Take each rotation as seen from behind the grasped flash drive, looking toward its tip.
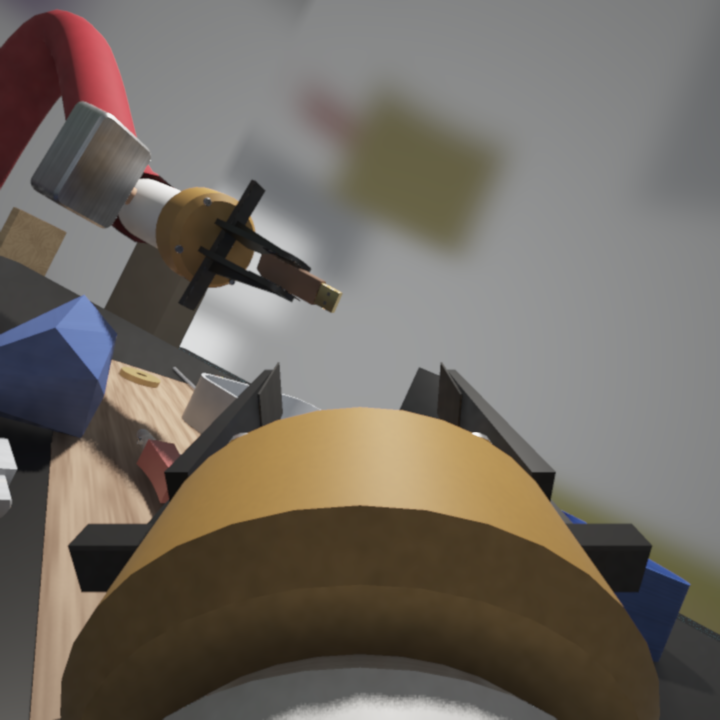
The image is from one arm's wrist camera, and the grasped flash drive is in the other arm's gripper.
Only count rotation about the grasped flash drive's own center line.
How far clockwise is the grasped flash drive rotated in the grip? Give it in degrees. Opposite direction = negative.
19
